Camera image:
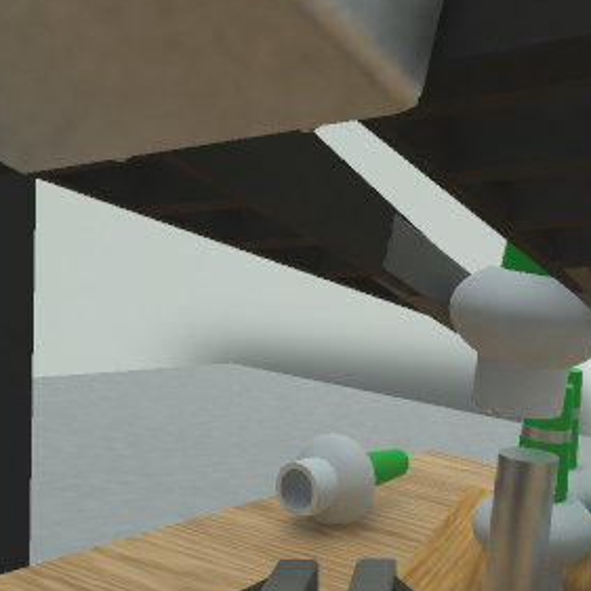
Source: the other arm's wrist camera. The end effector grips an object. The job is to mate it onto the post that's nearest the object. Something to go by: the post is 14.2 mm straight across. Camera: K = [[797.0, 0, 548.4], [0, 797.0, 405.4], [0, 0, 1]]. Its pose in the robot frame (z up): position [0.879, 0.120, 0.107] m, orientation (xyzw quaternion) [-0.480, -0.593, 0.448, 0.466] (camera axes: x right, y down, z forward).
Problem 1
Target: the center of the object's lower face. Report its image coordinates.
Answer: (516, 407)
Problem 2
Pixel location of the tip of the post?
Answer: (528, 454)
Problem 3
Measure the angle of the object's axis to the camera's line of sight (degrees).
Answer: 78
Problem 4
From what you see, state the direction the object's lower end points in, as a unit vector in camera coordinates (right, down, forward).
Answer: [-0.17, 0.97, 0.20]
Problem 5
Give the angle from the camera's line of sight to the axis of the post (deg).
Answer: 77
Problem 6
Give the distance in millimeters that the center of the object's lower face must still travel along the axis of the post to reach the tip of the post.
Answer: 11.3 mm
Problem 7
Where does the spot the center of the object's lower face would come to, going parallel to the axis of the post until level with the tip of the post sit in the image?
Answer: (510, 456)
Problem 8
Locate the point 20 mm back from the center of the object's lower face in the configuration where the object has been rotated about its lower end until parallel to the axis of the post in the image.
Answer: (527, 318)
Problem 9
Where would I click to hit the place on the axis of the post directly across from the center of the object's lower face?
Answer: (534, 406)
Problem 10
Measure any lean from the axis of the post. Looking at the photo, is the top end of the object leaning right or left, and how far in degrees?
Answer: Right, 2°
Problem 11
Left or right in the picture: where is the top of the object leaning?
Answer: Right
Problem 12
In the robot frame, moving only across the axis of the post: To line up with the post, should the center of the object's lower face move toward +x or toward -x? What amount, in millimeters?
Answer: 4.5 mm -x
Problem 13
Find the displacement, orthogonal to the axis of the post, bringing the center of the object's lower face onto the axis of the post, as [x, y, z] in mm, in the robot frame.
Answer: [-4.5, 3.6, 0.0]
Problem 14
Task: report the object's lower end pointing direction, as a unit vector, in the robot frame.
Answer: [-0.03, -0.05, -1.00]
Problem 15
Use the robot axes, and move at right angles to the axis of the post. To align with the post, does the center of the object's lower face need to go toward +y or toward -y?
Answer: +y
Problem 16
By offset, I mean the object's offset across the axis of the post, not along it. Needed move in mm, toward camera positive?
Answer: -4.0 mm
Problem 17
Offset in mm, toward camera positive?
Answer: 4.0 mm
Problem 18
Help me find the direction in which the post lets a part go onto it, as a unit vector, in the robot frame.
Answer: [0.00, 0.00, -1.00]
